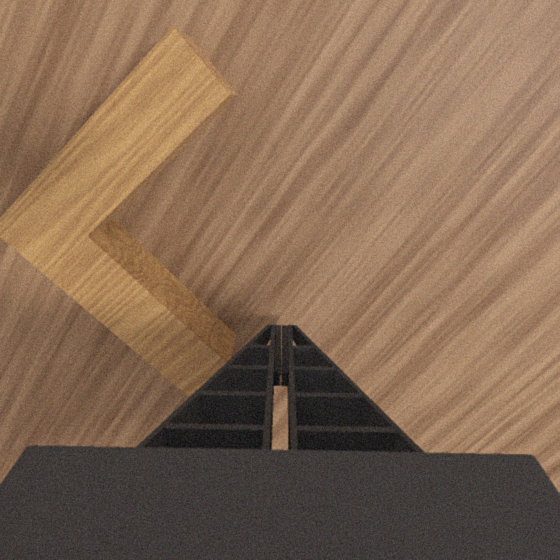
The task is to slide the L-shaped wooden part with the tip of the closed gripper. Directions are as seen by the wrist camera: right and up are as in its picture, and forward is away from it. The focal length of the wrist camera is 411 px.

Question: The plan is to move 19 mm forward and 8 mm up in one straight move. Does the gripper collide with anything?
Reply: Yes.

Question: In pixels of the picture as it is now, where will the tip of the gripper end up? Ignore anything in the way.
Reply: (282, 306)
